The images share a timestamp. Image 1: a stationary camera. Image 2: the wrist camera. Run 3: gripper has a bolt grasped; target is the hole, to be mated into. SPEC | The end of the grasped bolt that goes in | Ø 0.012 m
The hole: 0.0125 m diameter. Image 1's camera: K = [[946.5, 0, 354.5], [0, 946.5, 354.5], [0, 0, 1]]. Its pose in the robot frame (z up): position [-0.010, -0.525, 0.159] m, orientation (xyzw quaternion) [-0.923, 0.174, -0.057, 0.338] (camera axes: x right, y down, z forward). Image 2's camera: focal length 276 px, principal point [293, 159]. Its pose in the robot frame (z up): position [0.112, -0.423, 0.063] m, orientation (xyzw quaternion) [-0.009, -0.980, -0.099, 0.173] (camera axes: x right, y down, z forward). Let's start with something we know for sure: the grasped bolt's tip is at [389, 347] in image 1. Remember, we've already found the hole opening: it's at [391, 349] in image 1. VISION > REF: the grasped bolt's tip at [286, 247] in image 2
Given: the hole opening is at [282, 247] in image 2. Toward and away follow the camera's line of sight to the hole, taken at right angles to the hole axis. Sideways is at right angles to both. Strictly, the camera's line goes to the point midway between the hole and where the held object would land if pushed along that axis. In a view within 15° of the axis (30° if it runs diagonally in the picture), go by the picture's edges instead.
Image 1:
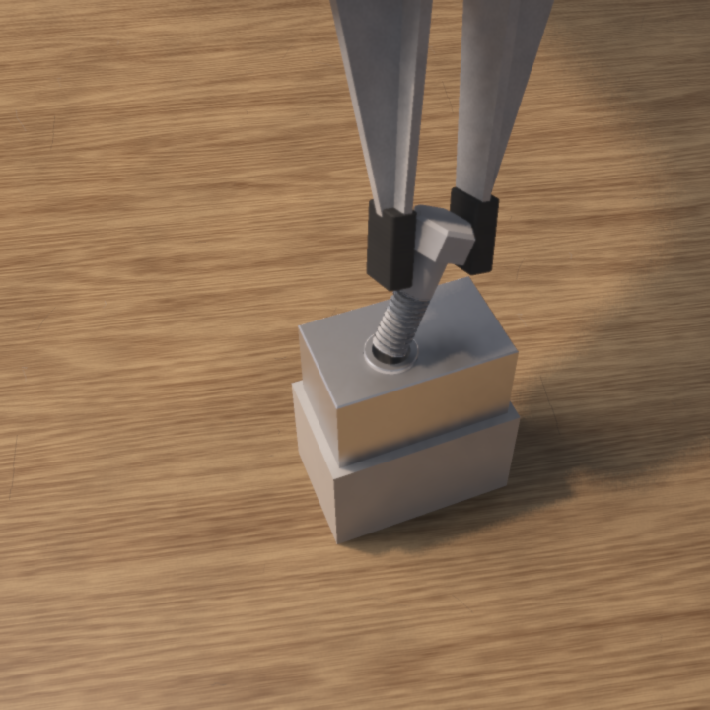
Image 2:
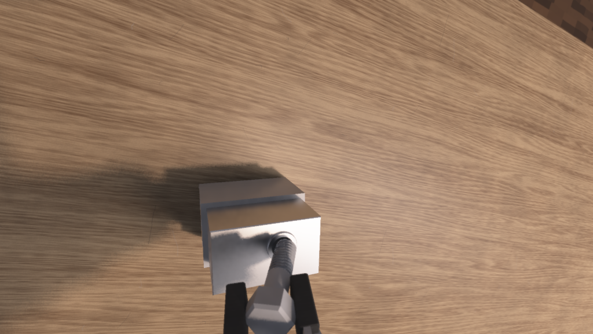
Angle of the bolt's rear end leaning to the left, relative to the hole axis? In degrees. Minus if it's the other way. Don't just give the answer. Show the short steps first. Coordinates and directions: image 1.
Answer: Leading end at [389, 347]
30 mm back along its center line: [425, 265]
If it were straight, that would be at [390, 280]
The difference has a component of 35.1 px to the right
At about 3.36 px/mm, that's 35.1 / 3.36 = 10.4 mm
Its rear end leans asin(10.4 / 30) = 20° that way, so its leading end points to the left
Final answer: -20

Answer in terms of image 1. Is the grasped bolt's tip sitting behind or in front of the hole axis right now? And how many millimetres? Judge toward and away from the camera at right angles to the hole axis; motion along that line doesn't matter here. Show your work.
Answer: Image 1: leading end at [389, 347], hole at [391, 349]
Image 2: leading end at [286, 247], hole at [282, 247]
Let g be the gap along the axis, d the offset away from image 1's camera, and s the offset to the right in image 1
s ≈ -0.7 mm
In image 1 it looks 0.6 mm out along the axis: 0.65 g + 0.76 d = 0.6
In image 2 it looks 1.6 mm across the axis (right is positive): -0.79 d - 0.61 s = 1.6
Solving: g = 2.7 mm, d = -1.5 mm
Final answer: 1.5 mm in front

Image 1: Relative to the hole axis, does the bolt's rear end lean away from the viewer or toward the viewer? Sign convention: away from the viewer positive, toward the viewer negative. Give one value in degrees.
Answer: 22

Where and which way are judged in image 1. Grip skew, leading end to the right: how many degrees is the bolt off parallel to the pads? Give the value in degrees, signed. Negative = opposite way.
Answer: -17
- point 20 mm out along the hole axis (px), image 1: [392, 306]
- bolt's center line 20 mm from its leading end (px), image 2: [279, 274]
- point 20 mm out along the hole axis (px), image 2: [294, 267]
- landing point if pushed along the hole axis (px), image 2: [284, 245]
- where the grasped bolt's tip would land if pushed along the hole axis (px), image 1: [389, 353]

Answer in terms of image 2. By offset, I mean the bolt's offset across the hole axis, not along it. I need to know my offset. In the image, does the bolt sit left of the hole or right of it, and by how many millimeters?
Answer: Right of it, 1.6 mm

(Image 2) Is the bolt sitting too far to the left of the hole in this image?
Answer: No
